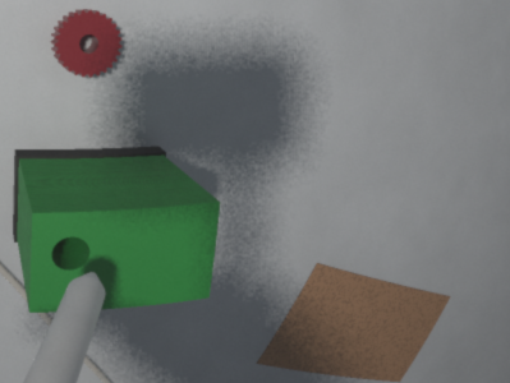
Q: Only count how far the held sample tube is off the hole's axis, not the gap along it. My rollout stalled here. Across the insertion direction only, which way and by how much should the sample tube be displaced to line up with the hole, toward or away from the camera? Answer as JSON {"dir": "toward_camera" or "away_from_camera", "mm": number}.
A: {"dir": "toward_camera", "mm": 1.6}
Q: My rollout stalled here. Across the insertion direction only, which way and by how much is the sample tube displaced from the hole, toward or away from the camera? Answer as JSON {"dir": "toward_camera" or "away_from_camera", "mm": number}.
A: {"dir": "away_from_camera", "mm": 1.6}
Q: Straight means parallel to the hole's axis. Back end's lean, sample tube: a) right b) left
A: b
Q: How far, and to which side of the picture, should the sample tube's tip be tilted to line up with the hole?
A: 20° to the left
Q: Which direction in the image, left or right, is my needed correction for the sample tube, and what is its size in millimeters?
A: Left, 3.4 mm
